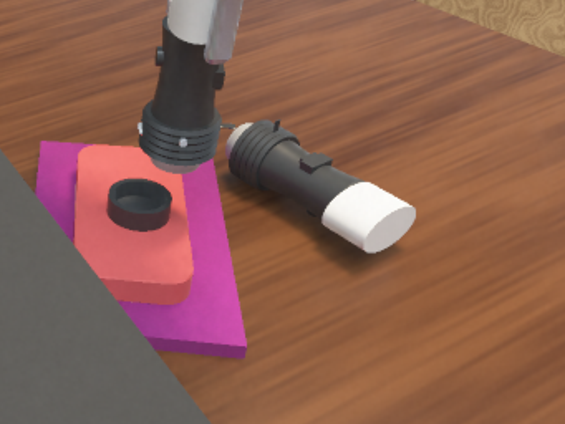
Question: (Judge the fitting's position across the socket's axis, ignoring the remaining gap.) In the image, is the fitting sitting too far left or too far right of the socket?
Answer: Right
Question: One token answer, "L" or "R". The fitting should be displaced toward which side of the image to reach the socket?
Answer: L
